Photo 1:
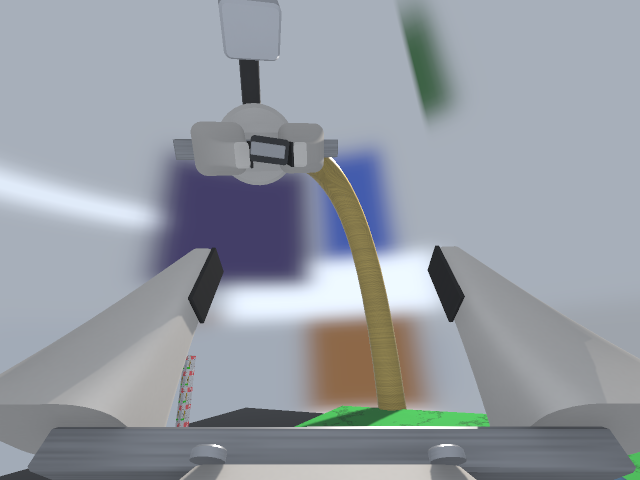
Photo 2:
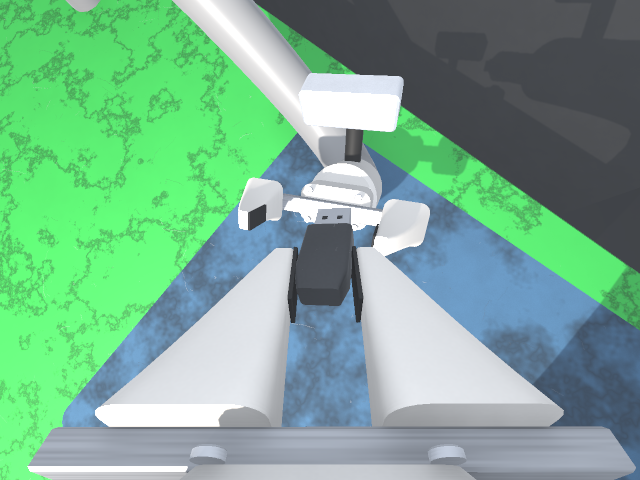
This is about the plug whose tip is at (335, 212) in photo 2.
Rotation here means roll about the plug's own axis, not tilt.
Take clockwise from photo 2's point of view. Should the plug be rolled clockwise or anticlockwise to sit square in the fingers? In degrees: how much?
clockwise, 8°
